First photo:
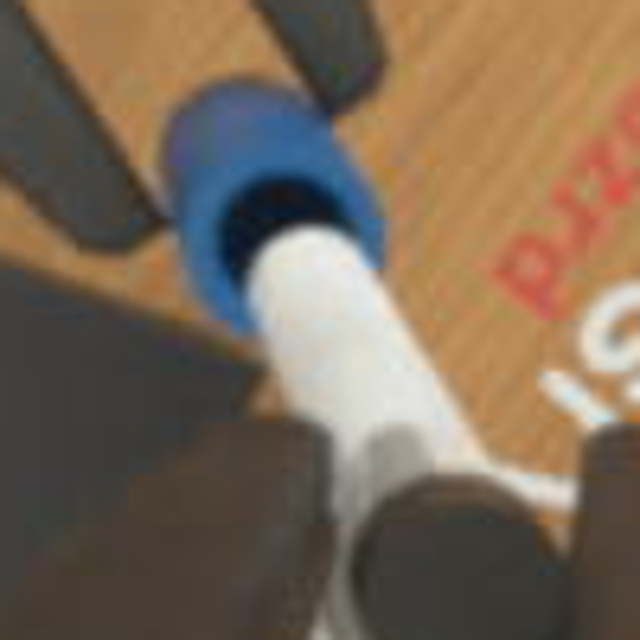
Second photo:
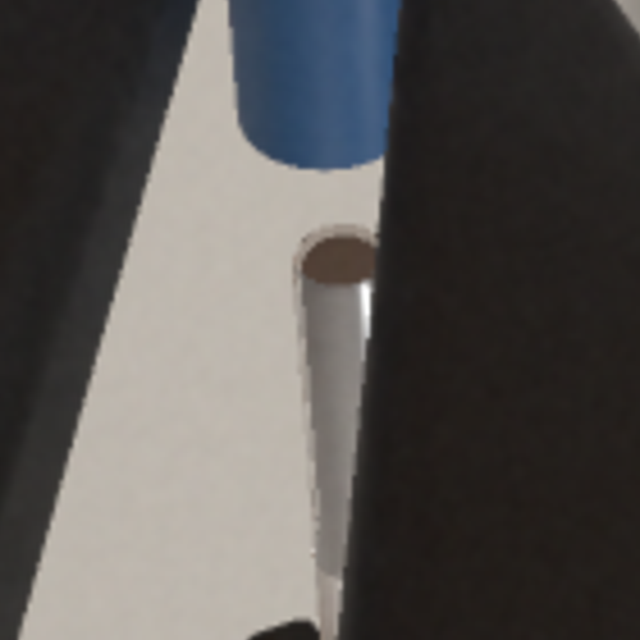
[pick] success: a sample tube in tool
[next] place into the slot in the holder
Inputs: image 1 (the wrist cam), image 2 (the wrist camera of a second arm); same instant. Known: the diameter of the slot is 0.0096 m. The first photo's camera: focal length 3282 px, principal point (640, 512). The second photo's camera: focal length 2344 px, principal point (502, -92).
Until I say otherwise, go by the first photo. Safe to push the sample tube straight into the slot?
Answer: Yes. It's lined up and straight, so push it straight in.
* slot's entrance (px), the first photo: (285, 245)
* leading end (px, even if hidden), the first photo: (310, 289)
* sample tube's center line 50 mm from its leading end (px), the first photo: (407, 483)
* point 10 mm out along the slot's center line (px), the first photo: (298, 273)
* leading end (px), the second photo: (341, 254)
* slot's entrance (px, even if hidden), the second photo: (330, 109)
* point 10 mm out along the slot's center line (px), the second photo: (335, 206)
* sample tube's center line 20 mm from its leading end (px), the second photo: (351, 426)
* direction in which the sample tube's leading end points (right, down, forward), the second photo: [-0.01, -0.82, -0.57]
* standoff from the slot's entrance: 15 mm
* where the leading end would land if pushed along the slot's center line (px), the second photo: (333, 107)
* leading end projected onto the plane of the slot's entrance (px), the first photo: (290, 245)
